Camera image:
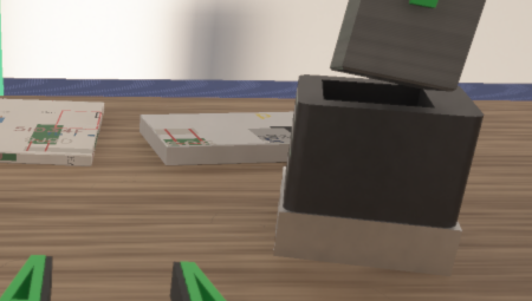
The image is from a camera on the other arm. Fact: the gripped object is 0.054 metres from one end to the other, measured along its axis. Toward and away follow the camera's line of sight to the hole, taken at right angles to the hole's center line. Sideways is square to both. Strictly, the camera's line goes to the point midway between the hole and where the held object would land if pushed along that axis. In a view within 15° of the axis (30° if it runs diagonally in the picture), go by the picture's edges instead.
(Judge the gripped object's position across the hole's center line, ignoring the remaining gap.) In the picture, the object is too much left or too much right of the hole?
Too much right
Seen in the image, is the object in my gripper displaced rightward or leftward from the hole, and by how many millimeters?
Rightward, 3.8 mm
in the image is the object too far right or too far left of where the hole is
too far right
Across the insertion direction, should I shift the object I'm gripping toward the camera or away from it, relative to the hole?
I should shift it away from the camera.
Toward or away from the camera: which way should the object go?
Away from the camera
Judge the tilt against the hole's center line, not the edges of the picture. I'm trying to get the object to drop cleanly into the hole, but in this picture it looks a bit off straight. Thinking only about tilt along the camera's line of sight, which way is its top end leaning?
Away from the camera
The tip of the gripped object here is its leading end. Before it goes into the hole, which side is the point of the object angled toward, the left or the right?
It's angled toward the left.
